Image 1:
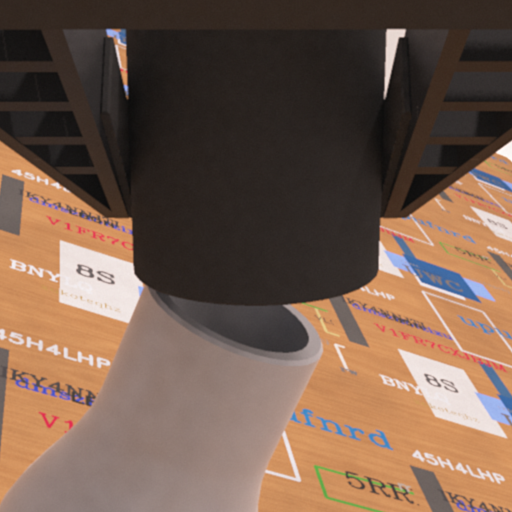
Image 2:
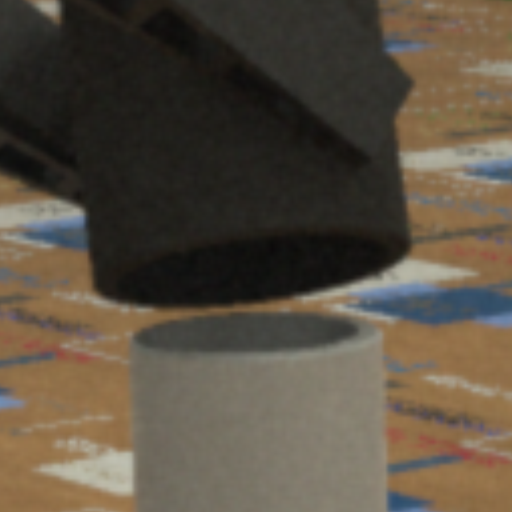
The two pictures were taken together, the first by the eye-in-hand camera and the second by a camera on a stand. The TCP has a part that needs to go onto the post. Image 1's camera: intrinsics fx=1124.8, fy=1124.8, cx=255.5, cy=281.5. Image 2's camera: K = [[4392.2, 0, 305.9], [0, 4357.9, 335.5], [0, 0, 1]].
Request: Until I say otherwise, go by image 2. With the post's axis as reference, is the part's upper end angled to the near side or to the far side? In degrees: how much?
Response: 22.8 degrees to the far side
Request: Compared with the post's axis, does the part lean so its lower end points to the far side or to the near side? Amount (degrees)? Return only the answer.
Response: 22.8 degrees to the near side
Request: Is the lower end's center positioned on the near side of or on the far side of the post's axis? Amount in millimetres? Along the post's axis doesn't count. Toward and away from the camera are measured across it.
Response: 0 mm
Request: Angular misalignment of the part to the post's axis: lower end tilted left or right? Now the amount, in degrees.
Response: 5.4 degrees right
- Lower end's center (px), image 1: (256, 268)
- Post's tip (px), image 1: (237, 309)
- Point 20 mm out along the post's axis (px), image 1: (302, 166)
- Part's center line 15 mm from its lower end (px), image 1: (256, 147)
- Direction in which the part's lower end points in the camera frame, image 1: [0.00, 0.96, 0.29]
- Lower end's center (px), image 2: (253, 270)
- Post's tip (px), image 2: (255, 333)
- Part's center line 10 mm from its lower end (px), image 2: (239, 167)
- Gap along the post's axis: 6 mm
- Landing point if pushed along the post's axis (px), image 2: (255, 333)
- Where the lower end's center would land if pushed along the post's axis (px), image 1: (237, 309)
